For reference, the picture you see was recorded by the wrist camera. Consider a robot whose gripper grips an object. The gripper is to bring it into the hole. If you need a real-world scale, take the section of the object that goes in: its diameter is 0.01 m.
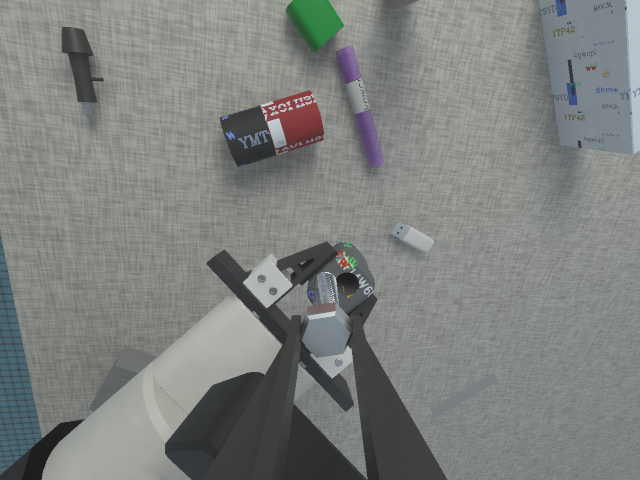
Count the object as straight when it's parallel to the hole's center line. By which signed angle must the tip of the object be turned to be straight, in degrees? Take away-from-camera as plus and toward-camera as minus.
+6°
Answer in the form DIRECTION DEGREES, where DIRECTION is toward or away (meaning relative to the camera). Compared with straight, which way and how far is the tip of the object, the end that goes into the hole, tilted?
toward 6
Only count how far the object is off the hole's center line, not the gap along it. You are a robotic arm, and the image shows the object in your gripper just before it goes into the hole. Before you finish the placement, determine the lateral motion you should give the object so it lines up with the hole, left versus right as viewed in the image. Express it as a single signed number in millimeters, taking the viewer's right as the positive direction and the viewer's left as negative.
+9.6 mm
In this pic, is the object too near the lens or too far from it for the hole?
Too near
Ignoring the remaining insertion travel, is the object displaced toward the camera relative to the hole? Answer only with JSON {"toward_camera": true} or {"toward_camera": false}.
{"toward_camera": true}
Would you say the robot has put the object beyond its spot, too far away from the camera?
No
